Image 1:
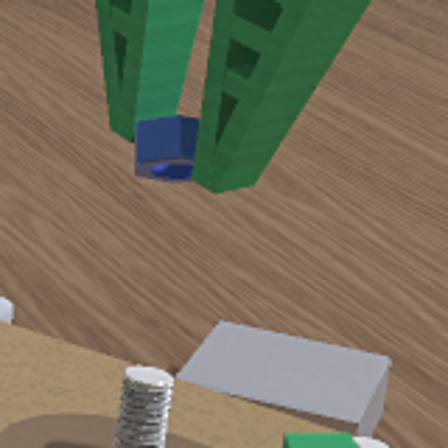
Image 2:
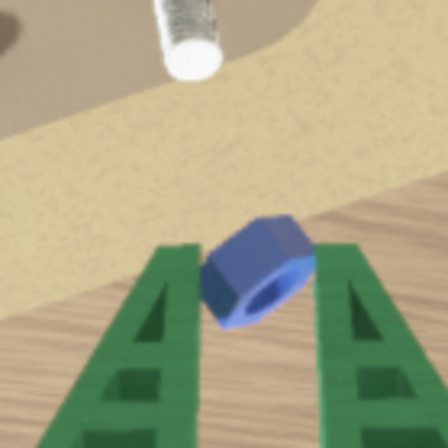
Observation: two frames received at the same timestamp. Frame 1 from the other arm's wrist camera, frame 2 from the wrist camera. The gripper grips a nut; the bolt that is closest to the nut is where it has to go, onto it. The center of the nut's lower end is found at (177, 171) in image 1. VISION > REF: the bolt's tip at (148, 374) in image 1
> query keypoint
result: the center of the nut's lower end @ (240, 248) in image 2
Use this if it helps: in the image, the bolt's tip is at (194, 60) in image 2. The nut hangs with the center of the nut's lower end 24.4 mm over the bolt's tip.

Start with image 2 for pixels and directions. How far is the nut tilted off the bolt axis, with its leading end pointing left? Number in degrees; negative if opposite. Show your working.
Leading end at (240, 248)
10 mm back along its center line: (305, 335)
If it were straight, that would be at (258, 336)
The difference has a component of 47.4 px right
At about 11.51 px/mm, that's 47.4 / 11.51 = 4.1 mm
Its back end leans asin(4.1 / 10) = 24° that way, so its leading end points left
Answer: 24
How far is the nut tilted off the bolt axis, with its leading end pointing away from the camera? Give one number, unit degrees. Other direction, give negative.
-20
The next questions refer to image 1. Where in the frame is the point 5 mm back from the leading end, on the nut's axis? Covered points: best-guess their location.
(177, 130)
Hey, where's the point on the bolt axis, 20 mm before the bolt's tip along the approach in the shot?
(170, 211)
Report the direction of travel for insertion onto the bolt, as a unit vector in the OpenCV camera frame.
[-0.09, 0.97, 0.20]
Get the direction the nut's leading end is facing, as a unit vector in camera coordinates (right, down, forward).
[-0.05, 0.94, -0.33]
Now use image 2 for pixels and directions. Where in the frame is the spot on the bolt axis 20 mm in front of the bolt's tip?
(222, 204)
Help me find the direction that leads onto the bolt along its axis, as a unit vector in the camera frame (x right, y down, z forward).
[-0.17, -0.62, 0.76]
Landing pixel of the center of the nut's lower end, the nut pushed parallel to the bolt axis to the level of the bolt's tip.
(204, 68)
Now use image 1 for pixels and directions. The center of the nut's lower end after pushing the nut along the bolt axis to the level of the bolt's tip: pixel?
(150, 370)
